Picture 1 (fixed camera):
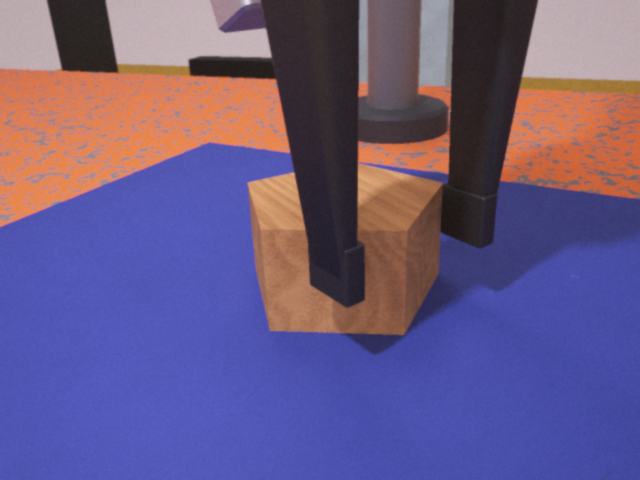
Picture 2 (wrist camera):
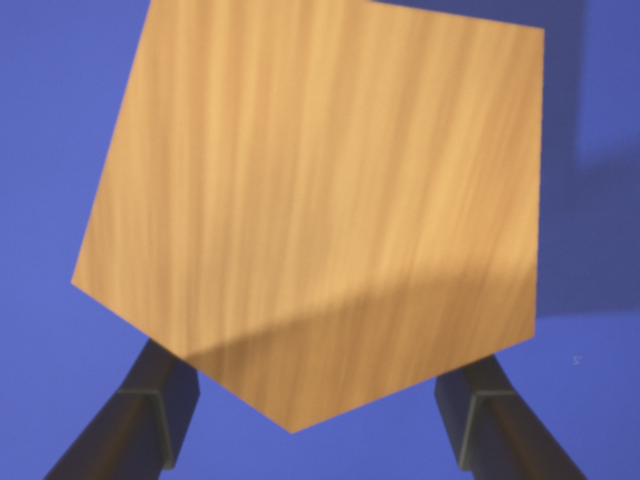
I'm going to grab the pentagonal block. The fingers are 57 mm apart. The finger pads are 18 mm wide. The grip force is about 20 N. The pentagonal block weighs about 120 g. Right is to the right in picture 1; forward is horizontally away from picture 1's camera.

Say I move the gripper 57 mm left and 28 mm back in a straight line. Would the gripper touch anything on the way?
Yes
